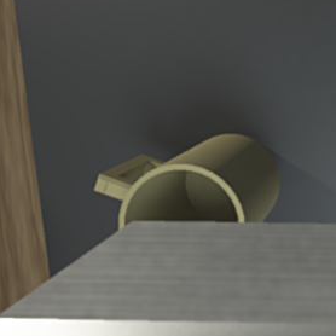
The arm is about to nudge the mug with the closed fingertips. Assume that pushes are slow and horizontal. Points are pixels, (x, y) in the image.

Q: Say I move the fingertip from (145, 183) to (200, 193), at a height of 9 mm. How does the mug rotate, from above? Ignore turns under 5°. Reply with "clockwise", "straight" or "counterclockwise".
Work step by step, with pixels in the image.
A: In the image, it goes mostly right.
The center of mass is at (206, 194). Projected to the push's height, it's at (220, 183).
The push's line passes below the center of mass.
Pushing right, below the center of mass, turns it counterclockwise.
Answer: counterclockwise
